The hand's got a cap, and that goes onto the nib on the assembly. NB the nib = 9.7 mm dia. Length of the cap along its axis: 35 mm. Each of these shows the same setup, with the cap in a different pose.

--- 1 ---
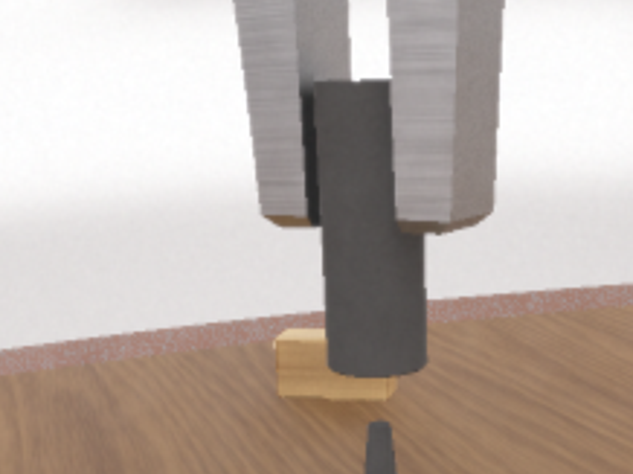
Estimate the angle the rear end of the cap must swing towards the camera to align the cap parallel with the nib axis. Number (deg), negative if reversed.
0

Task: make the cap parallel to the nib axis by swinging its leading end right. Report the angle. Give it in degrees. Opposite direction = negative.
0

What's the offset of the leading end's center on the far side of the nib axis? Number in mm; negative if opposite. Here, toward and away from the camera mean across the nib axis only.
0.0

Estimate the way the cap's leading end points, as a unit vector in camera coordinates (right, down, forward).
[0.05, 0.93, 0.37]

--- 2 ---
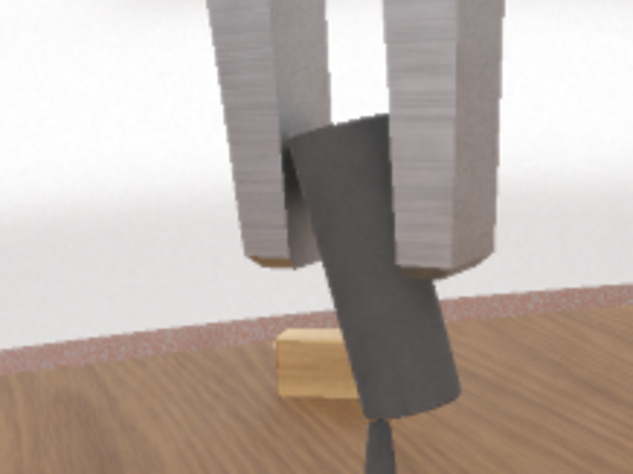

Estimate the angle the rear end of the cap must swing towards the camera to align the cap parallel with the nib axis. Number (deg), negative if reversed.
6

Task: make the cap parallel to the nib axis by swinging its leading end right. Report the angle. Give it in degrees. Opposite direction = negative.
-13

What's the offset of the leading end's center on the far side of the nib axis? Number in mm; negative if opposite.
-2.6

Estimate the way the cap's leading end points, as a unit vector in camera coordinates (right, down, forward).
[0.27, 0.93, 0.25]

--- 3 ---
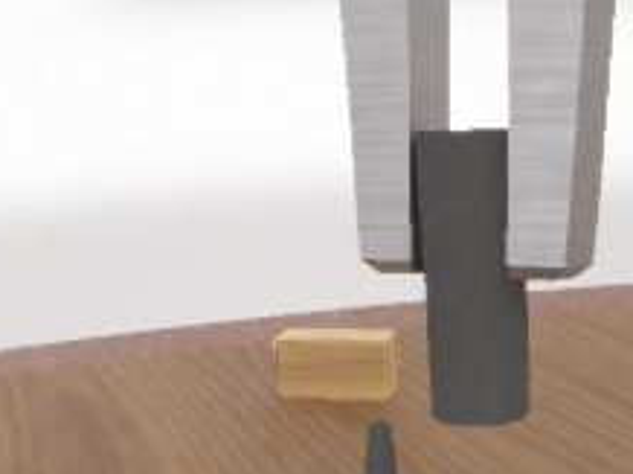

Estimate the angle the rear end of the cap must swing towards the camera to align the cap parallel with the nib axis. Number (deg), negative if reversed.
2

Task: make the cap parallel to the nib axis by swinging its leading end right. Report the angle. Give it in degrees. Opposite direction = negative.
-2

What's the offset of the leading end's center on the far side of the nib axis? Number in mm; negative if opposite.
-0.4

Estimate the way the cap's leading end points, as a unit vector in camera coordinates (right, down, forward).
[0.08, 0.94, 0.33]

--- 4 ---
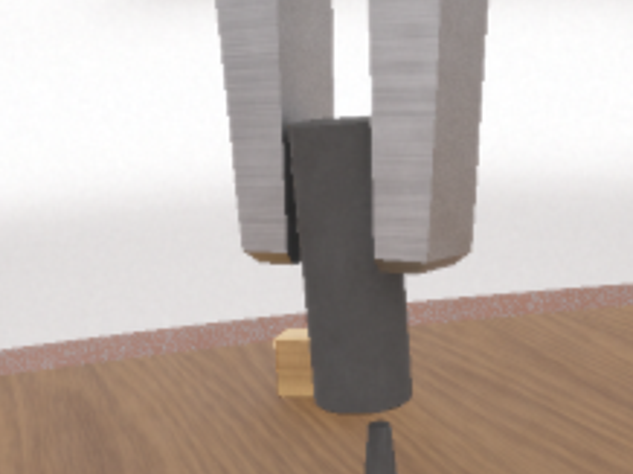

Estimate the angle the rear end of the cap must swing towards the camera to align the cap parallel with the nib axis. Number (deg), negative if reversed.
-2

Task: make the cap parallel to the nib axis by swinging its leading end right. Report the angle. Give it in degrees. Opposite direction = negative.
-2

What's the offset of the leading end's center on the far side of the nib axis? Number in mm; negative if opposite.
1.7

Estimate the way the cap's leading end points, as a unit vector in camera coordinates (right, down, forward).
[0.09, 0.91, 0.40]

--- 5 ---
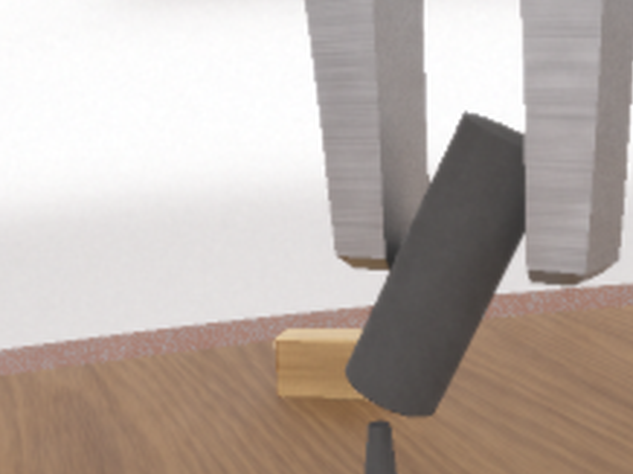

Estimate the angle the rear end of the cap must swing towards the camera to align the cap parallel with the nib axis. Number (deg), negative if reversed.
-9

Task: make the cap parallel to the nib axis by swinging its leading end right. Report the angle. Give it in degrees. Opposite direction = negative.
25

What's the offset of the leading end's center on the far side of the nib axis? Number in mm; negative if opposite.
-0.7

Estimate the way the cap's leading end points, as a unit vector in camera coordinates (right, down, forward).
[-0.37, 0.79, 0.49]

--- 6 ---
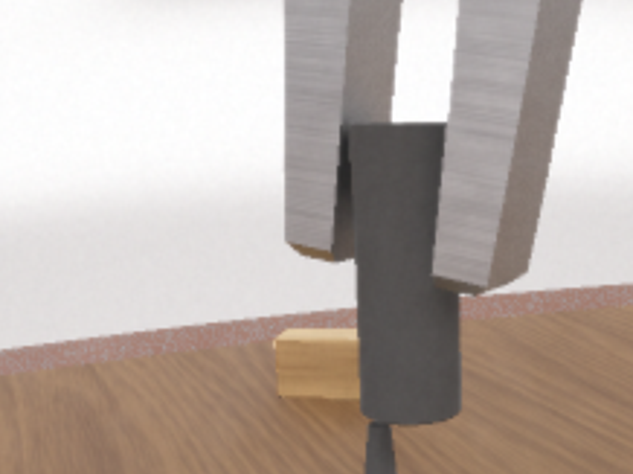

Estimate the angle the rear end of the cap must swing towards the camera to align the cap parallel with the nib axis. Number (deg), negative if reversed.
0

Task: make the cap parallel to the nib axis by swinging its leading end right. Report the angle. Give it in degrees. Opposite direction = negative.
0

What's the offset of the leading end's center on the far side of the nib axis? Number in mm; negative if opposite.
-2.2

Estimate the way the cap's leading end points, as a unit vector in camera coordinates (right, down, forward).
[0.05, 0.93, 0.37]

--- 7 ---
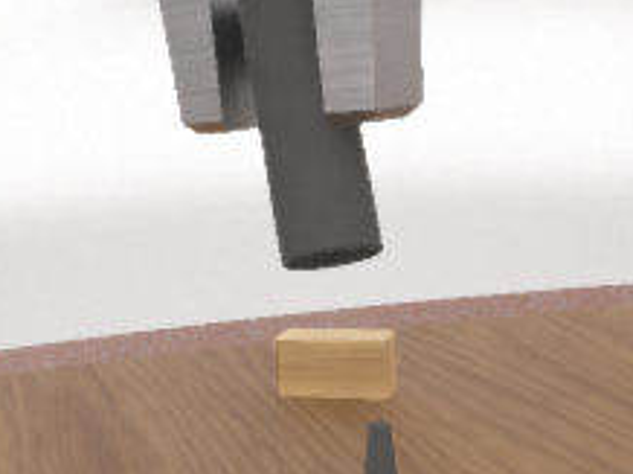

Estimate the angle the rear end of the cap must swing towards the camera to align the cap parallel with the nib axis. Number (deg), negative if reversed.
19

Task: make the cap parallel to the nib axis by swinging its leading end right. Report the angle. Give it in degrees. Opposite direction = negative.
-7

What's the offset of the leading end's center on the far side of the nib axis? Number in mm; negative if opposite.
-0.3

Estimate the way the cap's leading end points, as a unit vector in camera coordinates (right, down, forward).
[0.17, 0.99, 0.05]
